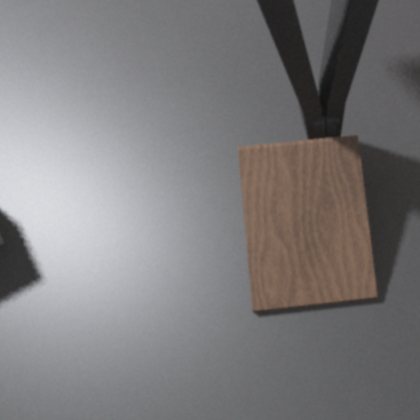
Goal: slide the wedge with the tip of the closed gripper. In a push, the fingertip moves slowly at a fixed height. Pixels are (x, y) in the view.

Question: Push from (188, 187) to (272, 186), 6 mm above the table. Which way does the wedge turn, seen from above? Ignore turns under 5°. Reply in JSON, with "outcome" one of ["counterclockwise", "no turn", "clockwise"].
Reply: {"outcome": "clockwise"}

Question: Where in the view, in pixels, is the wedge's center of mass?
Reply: (305, 209)
